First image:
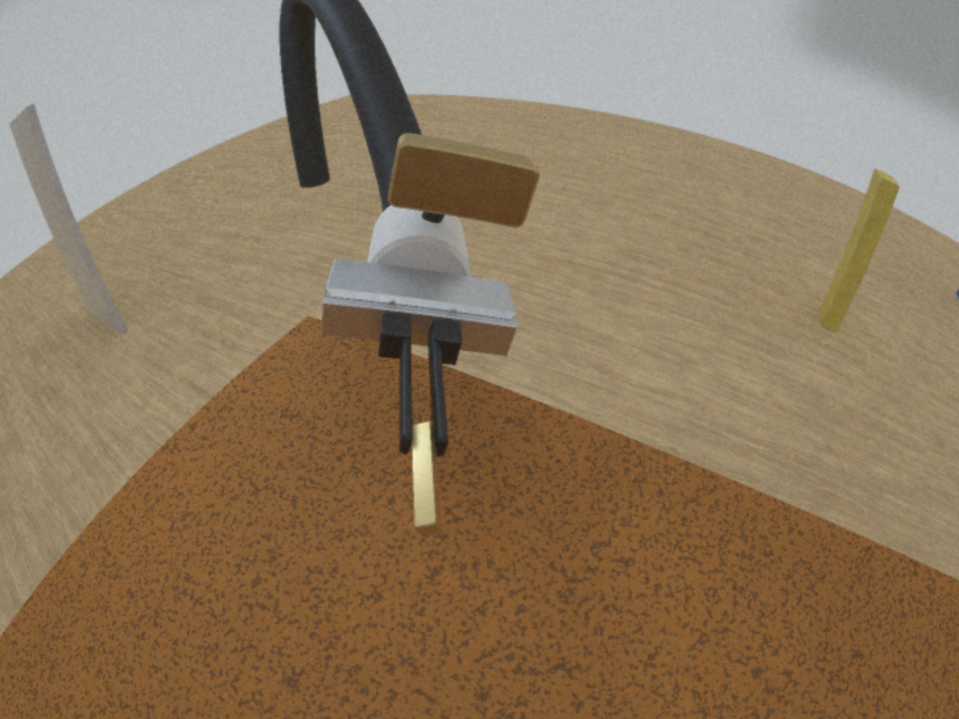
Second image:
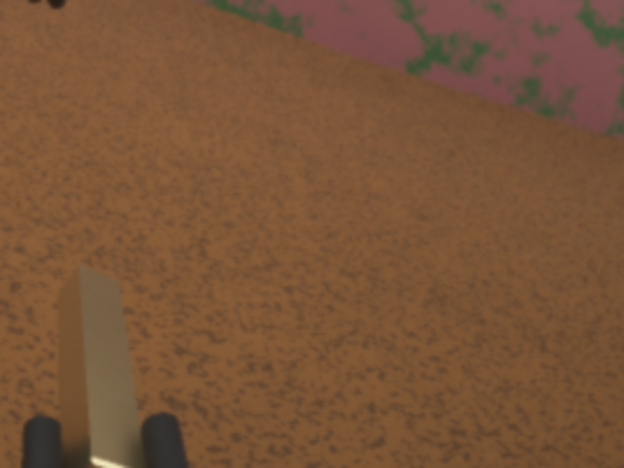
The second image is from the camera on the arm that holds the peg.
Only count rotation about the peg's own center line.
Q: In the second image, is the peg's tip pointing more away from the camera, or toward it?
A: Away

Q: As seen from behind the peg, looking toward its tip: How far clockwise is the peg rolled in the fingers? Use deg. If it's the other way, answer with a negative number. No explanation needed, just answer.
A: 28

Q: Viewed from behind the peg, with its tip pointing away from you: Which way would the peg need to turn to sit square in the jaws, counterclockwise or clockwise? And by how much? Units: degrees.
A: 28° counterclockwise

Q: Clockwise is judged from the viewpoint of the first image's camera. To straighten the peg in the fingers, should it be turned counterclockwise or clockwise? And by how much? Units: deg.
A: 28° clockwise
